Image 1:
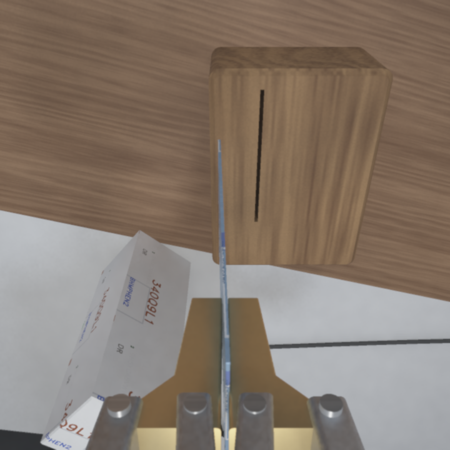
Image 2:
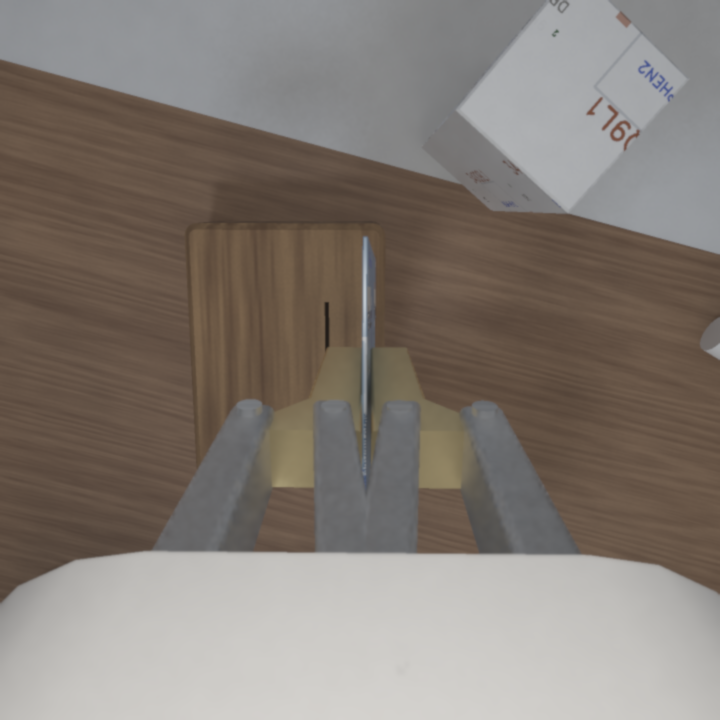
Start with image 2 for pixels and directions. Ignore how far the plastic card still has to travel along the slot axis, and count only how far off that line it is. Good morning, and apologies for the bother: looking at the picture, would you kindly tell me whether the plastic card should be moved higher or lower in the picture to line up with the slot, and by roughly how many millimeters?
Lower, by 14.0 mm

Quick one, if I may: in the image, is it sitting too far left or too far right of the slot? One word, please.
right

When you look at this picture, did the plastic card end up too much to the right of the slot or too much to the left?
right

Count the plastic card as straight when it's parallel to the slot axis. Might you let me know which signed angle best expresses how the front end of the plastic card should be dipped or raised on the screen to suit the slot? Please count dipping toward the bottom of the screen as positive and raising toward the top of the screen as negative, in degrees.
-7°

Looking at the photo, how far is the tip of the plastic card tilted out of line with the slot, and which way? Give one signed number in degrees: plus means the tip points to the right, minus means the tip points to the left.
2°

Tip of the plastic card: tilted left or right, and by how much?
Right by 2°

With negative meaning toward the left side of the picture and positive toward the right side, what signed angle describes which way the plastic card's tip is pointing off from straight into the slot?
+2°
